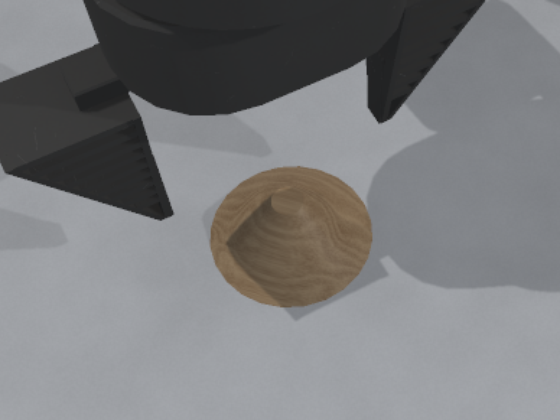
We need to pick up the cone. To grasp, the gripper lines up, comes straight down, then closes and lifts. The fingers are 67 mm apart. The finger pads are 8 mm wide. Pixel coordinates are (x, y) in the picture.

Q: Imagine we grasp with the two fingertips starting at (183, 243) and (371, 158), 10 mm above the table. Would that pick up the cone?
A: No.
